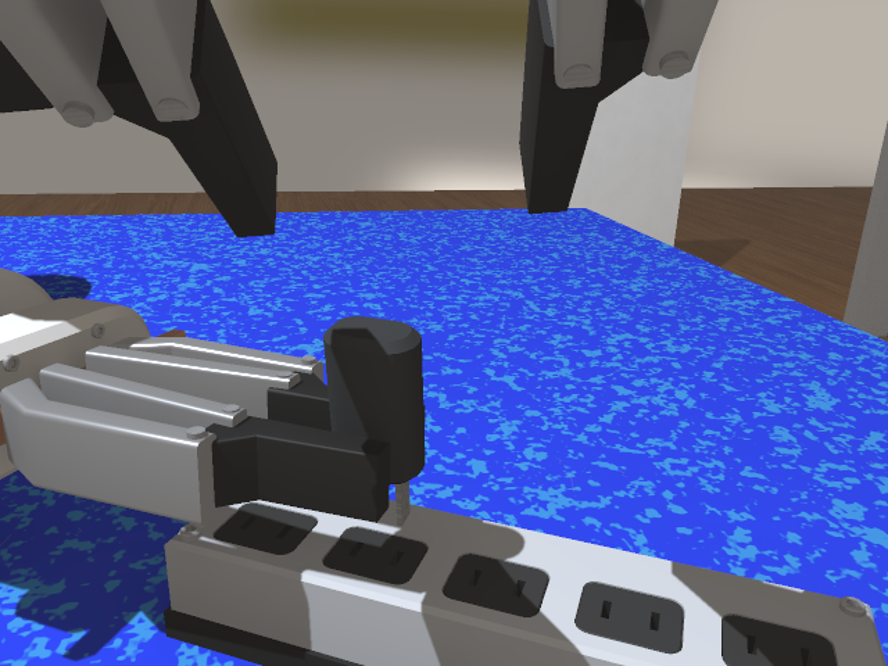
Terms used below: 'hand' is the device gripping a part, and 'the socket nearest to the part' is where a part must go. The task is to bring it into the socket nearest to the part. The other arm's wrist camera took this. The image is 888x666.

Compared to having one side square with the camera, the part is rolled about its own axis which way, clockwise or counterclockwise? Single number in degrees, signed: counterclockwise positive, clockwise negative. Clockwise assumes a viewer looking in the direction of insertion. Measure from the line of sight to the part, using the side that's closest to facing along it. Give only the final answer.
-25

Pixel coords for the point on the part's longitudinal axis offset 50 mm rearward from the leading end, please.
(373, 360)

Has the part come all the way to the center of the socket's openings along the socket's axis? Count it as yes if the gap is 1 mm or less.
No

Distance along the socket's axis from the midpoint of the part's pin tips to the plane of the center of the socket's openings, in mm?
13.8 mm

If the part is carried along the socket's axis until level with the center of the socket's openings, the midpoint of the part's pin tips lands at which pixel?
(382, 555)

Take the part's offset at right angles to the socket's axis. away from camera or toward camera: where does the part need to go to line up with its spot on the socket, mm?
away from camera, 1.0 mm

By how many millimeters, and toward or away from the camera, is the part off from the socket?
1.0 mm toward the camera.

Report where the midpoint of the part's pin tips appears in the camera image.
(383, 515)

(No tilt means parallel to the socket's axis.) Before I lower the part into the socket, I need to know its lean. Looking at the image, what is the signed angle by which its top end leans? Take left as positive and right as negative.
3°

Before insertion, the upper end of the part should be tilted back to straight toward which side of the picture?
Right

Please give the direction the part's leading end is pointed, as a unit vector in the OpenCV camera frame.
[0.01, 0.90, 0.44]

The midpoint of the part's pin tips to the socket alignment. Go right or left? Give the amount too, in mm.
Left, 2.0 mm

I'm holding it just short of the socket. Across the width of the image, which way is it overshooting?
To the right.

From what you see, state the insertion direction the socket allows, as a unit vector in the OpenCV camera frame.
[-0.03, 0.94, 0.34]

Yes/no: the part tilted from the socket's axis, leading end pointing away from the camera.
Yes

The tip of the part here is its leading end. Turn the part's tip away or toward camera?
toward
